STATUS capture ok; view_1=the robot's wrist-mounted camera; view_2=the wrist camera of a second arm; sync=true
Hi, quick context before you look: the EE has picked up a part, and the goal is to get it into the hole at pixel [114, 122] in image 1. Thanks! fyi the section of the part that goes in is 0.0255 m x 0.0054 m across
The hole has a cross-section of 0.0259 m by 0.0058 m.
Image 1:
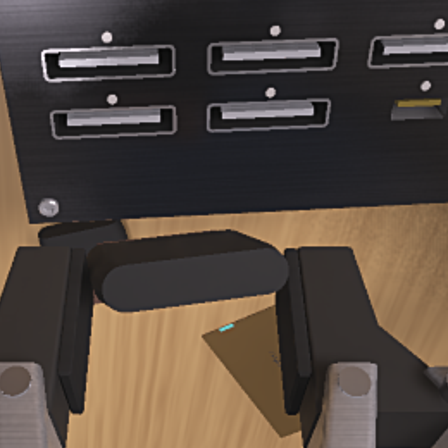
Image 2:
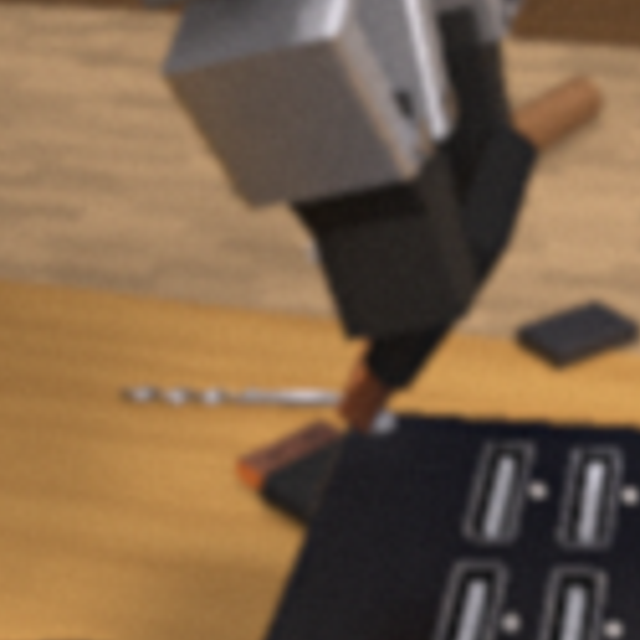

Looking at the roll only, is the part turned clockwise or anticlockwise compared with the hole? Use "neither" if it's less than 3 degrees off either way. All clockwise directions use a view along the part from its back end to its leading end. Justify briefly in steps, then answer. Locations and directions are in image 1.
Across its leading end, its midline runs from [157, 236] to [159, 261]
Matched to the hole, that would run from [157, 236] to [159, 261]
So it's rolled about 0°
So: neither

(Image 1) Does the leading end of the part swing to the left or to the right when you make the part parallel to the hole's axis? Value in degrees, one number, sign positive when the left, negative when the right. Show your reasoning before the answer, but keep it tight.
Leading end at [158, 249]
30 mm back along its center line: [188, 272]
If it were straight, that would be at [165, 360]
The difference has a component of 23.2 px to the right
At about 5.9 px/mm, that's 23.2 / 5.9 = 3.9 mm
Its back end leans asin(3.9 / 30) = 7° that way, so its leading end points to the left
So: -7

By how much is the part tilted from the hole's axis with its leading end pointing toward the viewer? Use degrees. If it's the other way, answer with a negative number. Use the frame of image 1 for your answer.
-32

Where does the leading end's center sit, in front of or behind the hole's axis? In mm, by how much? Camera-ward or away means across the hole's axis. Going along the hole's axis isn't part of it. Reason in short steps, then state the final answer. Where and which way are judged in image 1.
Image 1: leading end at [158, 249], hole at [114, 122]
Image 2: leading end at [370, 370], hole at [499, 489]
Let g be the gap along the axis, d the offset away from image 1's camera, and s the offset to the right in image 1
s ≈ 8.7 mm
In image 1 it looks 25.7 mm out along the axis: 0.49 g + 0.87 d - 0.05 s = 25.7
In image 2 it looks 16.7 mm out along the axis: 0.85 g + 0.09 d - 0.52 s = 16.7
Solving: g = 23.2 mm, d = 17.0 mm
So: 17.0 mm behind
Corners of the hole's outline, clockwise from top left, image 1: [52, 113], [173, 107], [173, 131], [55, 136]
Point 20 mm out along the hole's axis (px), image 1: [113, 173]
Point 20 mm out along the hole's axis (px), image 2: [498, 370]
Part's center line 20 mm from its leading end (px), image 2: [438, 274]
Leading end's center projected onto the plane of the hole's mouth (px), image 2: [377, 511]
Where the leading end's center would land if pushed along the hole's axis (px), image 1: [154, 185]

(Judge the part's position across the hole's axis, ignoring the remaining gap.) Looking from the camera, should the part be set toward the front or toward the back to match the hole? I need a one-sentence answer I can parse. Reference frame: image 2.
It should be set toward the back.

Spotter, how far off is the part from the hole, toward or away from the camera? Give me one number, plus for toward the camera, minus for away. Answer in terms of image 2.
+5.1 mm
